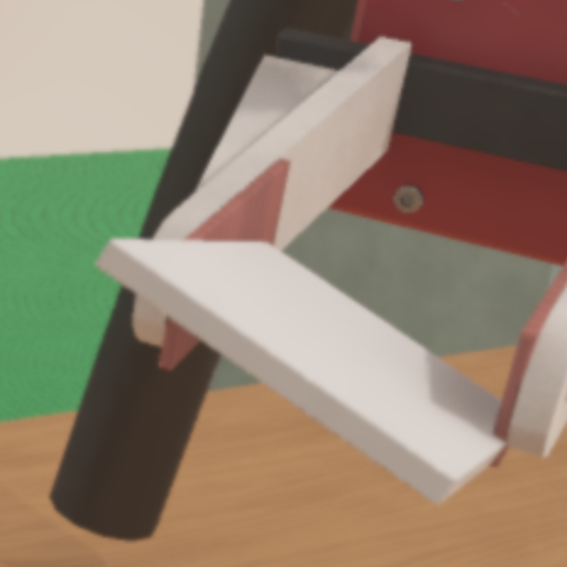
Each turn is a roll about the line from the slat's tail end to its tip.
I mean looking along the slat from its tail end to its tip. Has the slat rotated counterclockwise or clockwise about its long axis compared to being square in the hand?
counterclockwise
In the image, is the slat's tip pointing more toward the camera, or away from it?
toward
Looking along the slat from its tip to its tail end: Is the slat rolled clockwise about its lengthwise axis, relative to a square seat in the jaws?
yes
